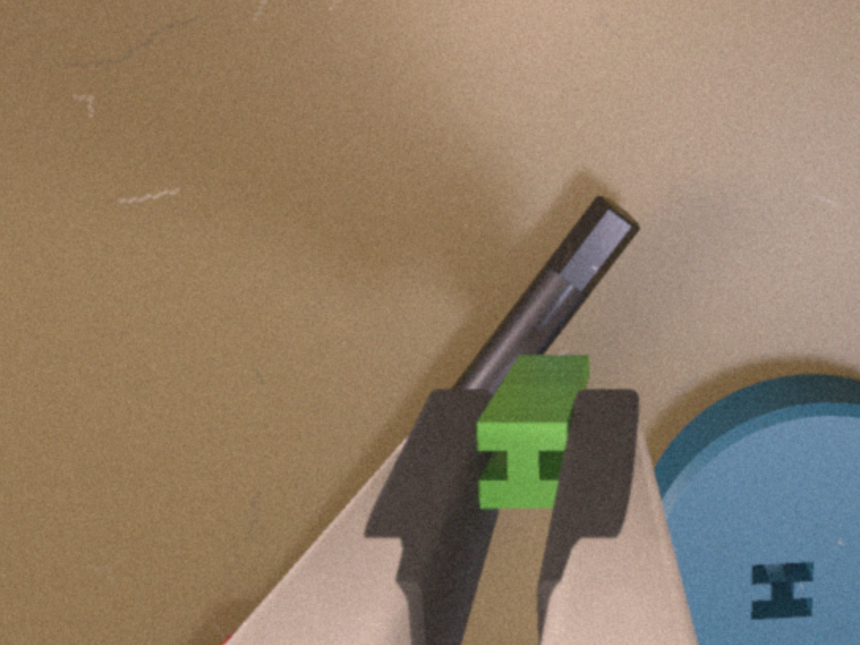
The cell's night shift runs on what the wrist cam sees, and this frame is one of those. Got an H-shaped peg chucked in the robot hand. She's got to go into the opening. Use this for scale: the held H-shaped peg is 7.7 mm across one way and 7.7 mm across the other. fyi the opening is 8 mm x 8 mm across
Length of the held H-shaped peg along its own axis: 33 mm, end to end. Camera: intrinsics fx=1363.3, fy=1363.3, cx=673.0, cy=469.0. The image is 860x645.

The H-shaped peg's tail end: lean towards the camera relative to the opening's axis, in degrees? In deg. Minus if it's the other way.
+9.2

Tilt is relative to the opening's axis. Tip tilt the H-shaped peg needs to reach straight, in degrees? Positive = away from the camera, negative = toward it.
-9.2°

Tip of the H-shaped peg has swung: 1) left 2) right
2

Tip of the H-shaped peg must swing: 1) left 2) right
1

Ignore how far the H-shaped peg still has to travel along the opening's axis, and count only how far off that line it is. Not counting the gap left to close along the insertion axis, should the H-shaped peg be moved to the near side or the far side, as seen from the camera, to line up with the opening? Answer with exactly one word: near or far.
far

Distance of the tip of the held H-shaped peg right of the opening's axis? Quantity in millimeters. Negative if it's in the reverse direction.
-20.7

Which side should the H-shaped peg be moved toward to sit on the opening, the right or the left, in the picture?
right
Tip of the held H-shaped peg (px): [555, 388]
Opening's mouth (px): [782, 591]
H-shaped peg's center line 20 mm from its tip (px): [537, 430]
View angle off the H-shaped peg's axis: 12.5 degrees
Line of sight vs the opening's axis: 29.9 degrees
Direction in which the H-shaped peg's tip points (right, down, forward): [0.00, -0.26, 0.97]

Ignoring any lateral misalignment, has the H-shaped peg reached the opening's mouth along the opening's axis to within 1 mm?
No
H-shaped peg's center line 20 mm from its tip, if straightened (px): [558, 458]
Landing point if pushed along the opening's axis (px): [553, 354]
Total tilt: 9.8 degrees
